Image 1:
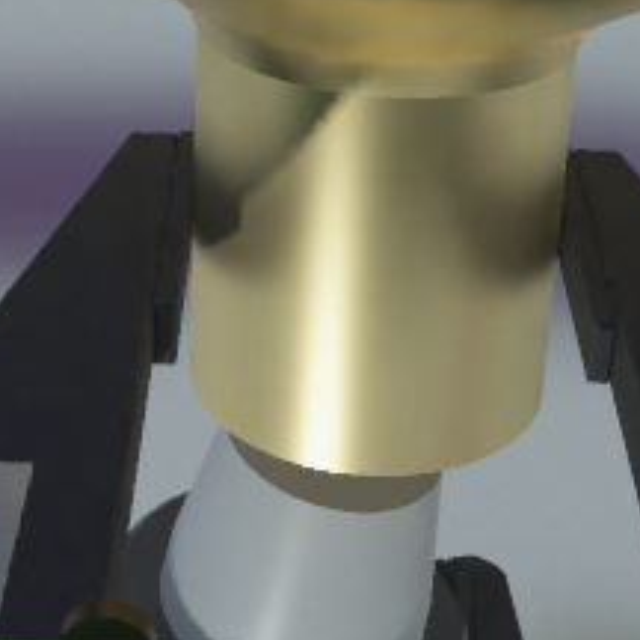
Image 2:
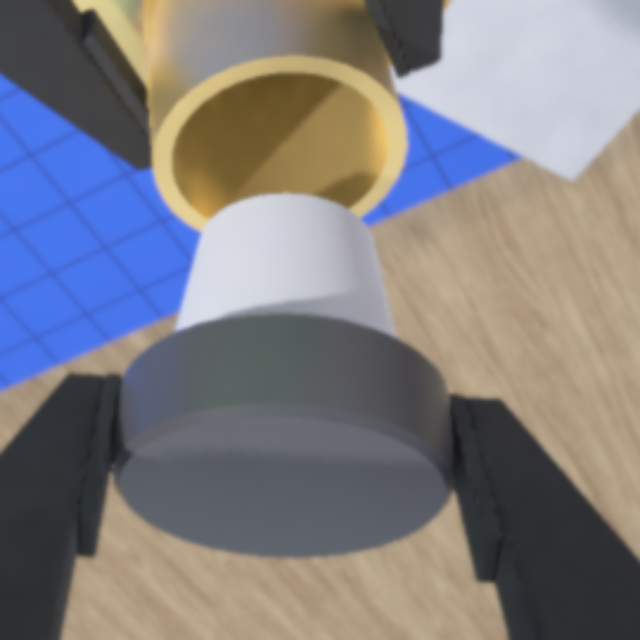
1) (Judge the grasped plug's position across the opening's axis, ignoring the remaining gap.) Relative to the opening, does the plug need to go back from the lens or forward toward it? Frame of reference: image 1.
Forward toward the lens, 5.1 mm.
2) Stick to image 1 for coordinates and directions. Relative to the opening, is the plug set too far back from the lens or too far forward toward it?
Too far back from the lens, 5.1 mm.
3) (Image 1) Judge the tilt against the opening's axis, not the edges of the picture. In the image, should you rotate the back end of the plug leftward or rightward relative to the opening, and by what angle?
Rightward, 10°
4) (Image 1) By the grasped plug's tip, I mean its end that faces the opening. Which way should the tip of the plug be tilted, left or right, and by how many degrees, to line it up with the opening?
Left, 10 degrees
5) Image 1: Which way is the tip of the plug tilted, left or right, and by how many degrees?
Right, 10 degrees
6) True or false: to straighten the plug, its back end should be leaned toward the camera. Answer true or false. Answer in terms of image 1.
true
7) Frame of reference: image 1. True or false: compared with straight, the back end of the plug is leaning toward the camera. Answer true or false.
false
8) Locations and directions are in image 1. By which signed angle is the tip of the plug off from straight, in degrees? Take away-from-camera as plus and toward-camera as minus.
-4°
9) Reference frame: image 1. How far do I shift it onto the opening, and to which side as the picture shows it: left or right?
2.6 mm to the right
